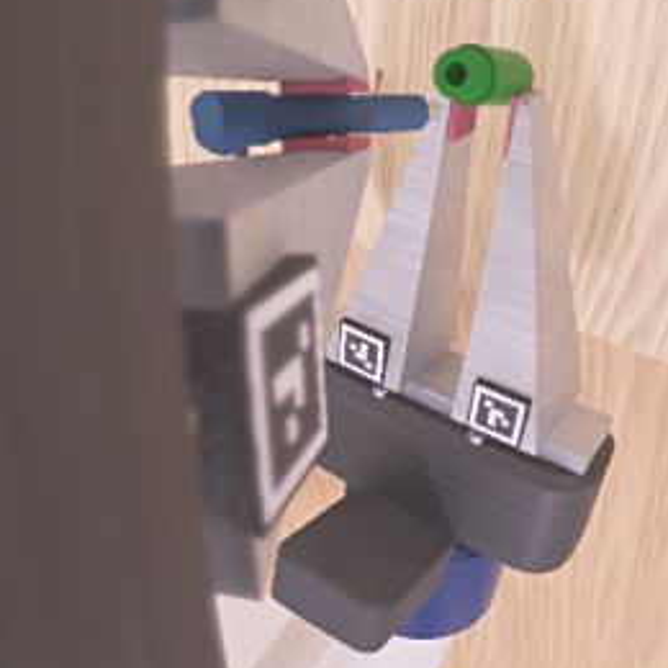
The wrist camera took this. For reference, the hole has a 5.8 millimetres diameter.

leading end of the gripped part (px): (432, 111)
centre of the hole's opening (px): (455, 74)
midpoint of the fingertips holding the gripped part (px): (339, 115)
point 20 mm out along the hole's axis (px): (411, 71)
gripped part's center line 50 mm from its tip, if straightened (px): (279, 116)
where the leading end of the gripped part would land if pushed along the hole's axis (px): (458, 110)

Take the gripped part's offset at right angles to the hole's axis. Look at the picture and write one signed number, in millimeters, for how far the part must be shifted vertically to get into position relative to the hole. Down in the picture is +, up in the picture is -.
-8 mm

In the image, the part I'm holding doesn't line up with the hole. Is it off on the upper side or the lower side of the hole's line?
lower

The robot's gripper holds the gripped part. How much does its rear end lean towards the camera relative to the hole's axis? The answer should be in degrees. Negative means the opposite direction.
-12

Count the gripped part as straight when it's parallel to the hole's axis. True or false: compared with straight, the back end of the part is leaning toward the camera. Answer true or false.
false
